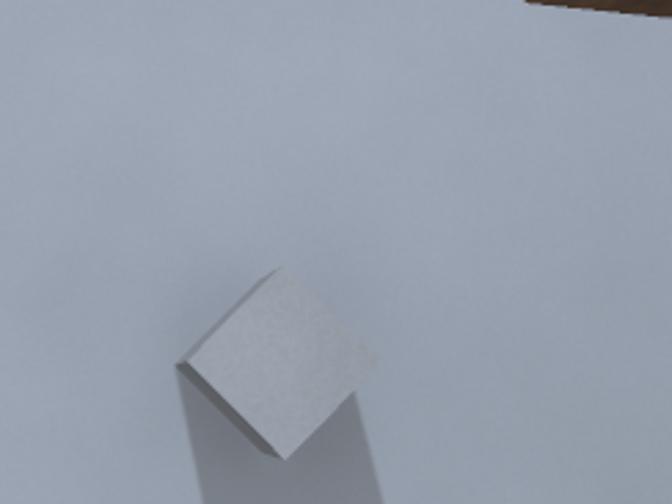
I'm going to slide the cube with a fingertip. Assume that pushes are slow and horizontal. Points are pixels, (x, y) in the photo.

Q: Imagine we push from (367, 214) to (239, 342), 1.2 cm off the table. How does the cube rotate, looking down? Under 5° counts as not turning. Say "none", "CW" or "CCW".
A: CCW
